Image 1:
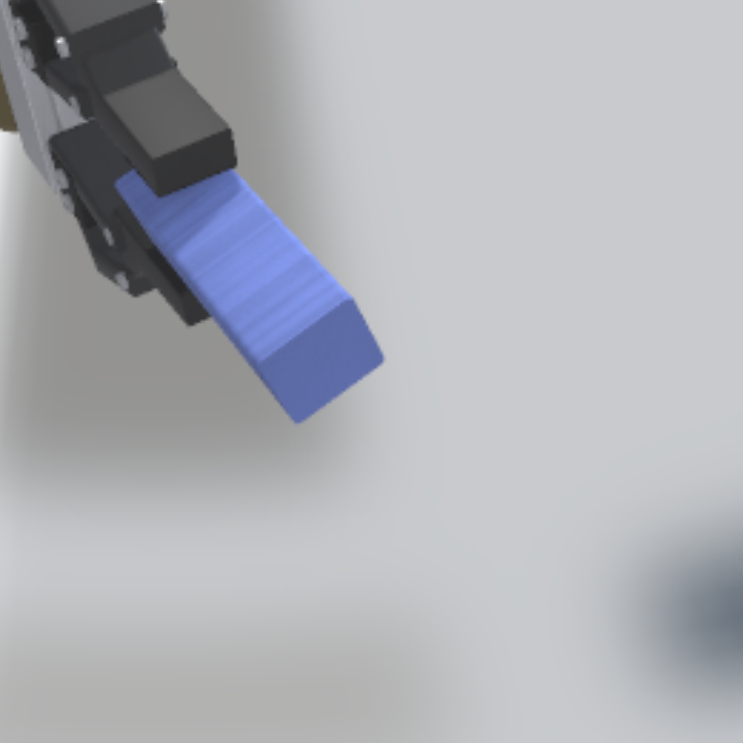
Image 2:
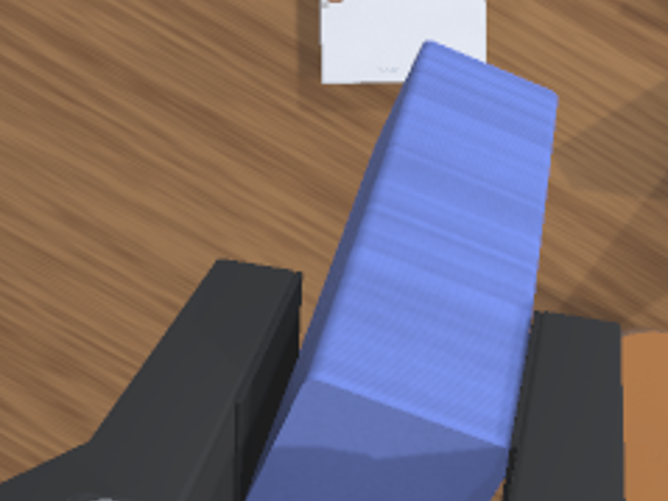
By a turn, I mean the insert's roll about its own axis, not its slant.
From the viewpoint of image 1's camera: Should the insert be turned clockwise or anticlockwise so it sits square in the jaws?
Clockwise
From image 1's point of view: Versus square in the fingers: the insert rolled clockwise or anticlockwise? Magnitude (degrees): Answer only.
Anticlockwise, 17 deg
